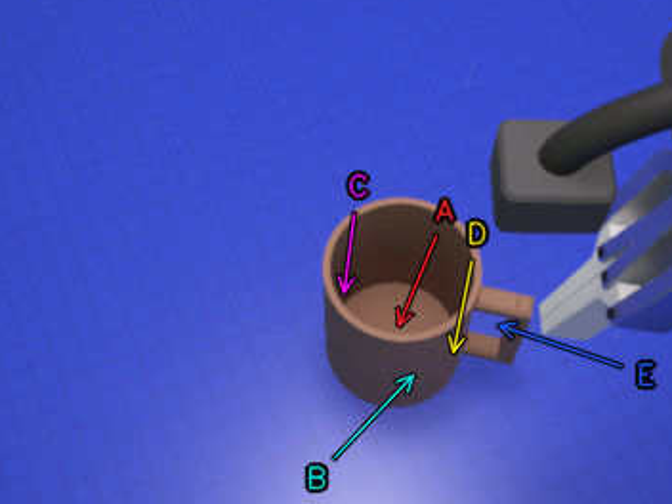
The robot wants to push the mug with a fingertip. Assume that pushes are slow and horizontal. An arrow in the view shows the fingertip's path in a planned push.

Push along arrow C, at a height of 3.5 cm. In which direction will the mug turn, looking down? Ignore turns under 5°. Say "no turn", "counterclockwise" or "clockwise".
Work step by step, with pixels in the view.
The push goes from (354, 213) to (344, 292).
In the view, it goes mostly down.
The center of mass is at (408, 314). Projected to the push's height, it's at (407, 320).
The push's line passes left of the center of mass.
Pushing down, left of the center of mass, turns it counterclockwise.
Answer: counterclockwise
